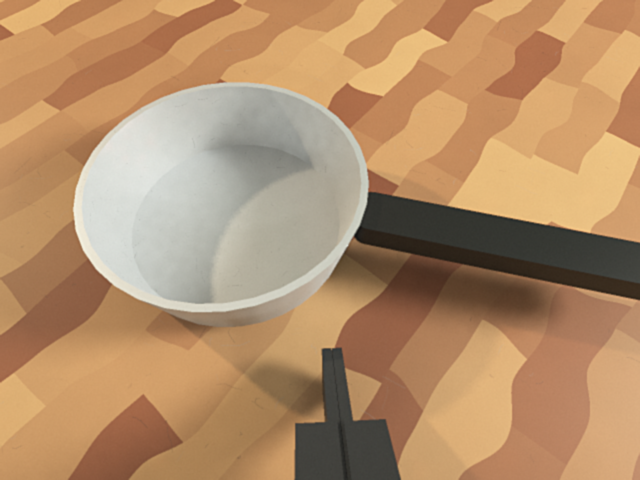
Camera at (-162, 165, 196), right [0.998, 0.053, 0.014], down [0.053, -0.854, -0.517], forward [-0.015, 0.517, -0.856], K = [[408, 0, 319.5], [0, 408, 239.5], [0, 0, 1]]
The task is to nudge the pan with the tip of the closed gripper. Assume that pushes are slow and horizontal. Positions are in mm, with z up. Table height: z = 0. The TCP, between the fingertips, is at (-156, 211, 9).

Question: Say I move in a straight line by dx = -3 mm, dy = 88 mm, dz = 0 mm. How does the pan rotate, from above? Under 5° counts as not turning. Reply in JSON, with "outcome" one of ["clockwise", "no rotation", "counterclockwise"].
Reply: {"outcome": "counterclockwise"}

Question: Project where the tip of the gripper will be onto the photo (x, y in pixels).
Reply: (332, 209)

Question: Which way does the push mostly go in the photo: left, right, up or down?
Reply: up

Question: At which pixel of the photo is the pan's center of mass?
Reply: (255, 212)

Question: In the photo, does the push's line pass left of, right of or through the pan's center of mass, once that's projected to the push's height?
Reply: Right of it
